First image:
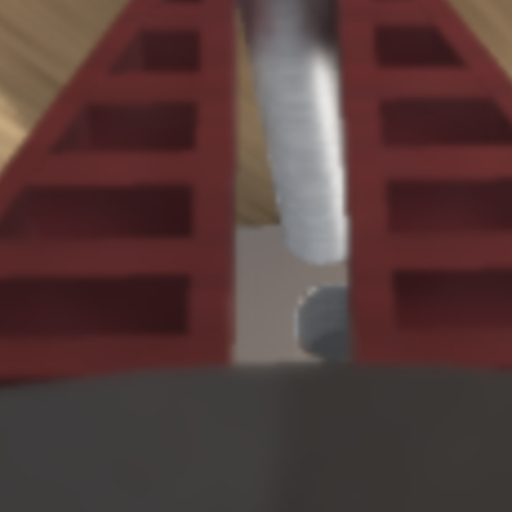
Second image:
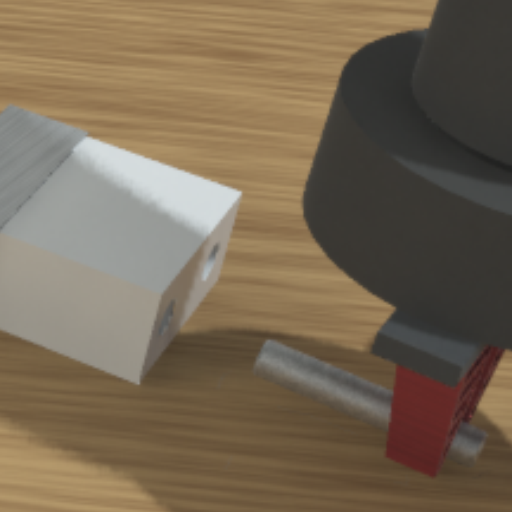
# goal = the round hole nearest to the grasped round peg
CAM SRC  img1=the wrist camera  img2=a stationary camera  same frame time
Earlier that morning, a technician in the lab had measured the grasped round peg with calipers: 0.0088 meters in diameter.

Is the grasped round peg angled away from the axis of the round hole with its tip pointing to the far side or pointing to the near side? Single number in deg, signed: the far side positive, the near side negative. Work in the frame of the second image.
-4
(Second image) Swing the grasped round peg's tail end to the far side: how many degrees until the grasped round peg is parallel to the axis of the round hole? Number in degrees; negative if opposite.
-4
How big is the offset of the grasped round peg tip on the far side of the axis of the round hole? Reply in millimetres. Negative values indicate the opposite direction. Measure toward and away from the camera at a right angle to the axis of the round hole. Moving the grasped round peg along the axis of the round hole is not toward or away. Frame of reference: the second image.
1
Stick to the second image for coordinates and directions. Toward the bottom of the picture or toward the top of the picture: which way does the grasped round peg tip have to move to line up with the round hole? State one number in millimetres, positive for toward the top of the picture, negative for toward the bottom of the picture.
0
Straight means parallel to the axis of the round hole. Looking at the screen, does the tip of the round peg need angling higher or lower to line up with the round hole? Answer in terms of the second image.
Lower
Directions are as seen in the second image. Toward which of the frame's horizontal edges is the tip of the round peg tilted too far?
Toward the top edge
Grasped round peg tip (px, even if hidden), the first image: (323, 229)
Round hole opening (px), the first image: (334, 322)
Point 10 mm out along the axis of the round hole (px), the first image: (331, 284)
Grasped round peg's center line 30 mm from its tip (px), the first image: (296, 61)
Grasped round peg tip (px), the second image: (259, 355)
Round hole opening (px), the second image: (167, 317)
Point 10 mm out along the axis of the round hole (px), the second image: (209, 334)
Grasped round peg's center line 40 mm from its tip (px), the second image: (435, 431)
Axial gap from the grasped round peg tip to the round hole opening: 22 mm
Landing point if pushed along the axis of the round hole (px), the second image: (166, 320)
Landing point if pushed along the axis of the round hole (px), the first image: (331, 315)
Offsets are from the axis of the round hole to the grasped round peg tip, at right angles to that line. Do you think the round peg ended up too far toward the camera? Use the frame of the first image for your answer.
No
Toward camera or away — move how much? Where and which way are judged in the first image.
1 mm toward the camera.
